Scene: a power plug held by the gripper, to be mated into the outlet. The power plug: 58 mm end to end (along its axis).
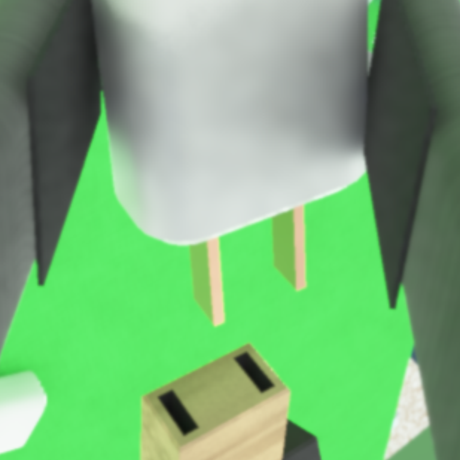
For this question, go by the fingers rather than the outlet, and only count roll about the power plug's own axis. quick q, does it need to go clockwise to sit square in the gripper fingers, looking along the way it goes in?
yes

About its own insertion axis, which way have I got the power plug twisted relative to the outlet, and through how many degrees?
Clockwise, through 6 degrees.

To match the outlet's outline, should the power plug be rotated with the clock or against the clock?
against

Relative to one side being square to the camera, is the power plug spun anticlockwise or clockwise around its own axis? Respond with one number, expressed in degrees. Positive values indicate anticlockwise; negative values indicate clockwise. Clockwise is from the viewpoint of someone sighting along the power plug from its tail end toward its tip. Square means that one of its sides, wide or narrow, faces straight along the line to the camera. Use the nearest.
27

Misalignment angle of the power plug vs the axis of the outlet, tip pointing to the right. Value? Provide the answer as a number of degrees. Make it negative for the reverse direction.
7

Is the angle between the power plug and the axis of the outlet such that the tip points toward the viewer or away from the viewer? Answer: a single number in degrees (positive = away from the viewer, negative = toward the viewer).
-4

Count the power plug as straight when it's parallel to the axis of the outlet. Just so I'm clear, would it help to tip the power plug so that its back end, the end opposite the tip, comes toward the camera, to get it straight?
Yes

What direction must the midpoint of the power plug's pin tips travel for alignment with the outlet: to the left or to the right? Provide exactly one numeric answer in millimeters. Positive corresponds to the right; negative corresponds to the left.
-3

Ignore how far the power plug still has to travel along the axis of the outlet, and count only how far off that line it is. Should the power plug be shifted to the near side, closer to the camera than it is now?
Yes
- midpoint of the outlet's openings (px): (217, 391)
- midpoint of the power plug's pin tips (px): (250, 294)
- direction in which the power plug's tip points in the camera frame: [0.04, 0.93, 0.37]
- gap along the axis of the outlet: 14 mm
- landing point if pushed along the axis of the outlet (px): (243, 368)
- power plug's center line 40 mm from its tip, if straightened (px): (273, 38)
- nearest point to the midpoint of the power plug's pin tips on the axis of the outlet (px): (222, 316)
